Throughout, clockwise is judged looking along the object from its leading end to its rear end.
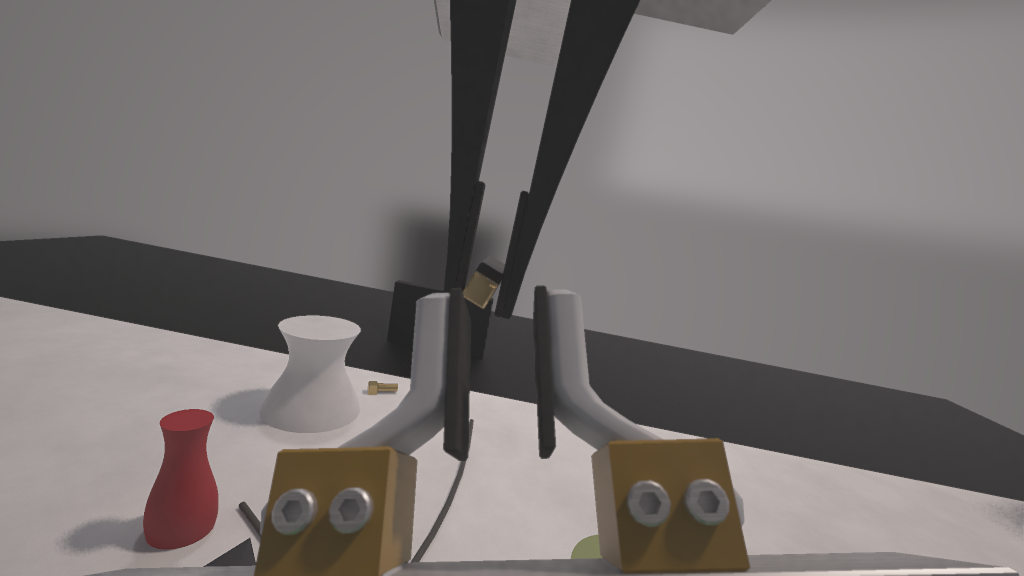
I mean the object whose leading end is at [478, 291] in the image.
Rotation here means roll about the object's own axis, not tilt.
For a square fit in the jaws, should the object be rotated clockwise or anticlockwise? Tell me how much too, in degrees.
anticlockwise, 19°

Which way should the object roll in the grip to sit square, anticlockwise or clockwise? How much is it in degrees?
anticlockwise, 19°

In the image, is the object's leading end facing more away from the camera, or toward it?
toward
